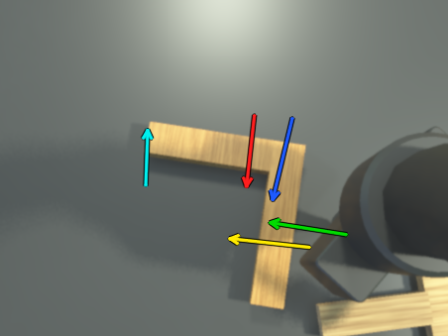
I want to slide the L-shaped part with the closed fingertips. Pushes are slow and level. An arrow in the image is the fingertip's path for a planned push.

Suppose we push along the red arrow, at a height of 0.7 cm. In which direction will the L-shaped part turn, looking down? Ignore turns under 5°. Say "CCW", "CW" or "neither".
neither
